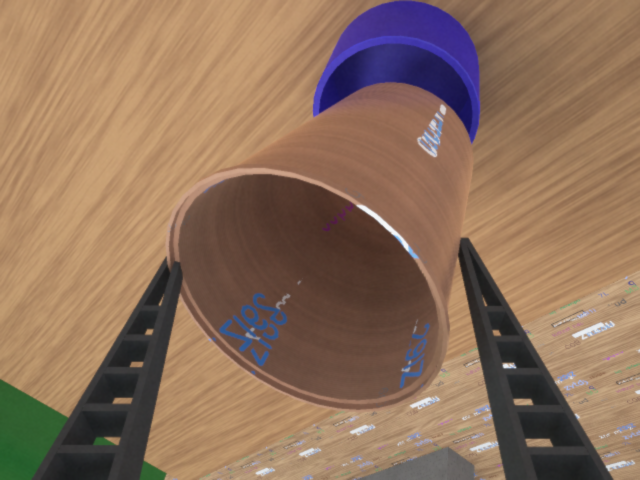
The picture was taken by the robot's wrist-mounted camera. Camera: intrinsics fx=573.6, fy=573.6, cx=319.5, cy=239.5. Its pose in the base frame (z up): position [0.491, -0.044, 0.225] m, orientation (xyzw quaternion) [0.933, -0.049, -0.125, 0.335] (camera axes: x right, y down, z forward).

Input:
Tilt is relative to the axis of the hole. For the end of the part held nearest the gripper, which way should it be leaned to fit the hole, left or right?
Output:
right

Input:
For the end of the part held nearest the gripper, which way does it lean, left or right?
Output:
left

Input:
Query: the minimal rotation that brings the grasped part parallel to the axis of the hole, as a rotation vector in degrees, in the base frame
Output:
[5, 12, 0]

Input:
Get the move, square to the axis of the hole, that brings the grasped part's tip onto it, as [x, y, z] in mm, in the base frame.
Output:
[-2.0, 6.9, 0.0]

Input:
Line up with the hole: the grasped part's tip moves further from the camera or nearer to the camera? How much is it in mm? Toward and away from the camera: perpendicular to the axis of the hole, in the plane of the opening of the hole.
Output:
6.1 mm nearer

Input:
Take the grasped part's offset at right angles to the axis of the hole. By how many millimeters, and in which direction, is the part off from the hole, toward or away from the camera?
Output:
6.1 mm away from the camera

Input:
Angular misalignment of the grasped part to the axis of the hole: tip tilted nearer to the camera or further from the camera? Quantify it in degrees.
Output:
2° further

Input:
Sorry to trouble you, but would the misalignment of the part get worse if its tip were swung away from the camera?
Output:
Yes

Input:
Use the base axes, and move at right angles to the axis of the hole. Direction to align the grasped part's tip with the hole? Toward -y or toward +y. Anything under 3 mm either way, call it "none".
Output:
+y

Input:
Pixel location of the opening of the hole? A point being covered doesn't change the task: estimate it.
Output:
(393, 118)

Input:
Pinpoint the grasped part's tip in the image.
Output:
(396, 155)

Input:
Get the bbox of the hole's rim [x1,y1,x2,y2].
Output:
[319, 43, 471, 181]

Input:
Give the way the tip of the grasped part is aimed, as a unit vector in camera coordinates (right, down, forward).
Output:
[0.41, -0.56, 0.72]

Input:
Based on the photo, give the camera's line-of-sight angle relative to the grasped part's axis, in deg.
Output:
32

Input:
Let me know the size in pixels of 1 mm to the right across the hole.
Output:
2.8

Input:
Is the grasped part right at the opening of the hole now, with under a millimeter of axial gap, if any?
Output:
No

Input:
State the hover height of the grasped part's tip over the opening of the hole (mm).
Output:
14.8

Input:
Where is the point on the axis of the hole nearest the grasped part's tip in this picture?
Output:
(389, 139)

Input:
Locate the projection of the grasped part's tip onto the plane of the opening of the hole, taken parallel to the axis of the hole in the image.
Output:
(400, 134)
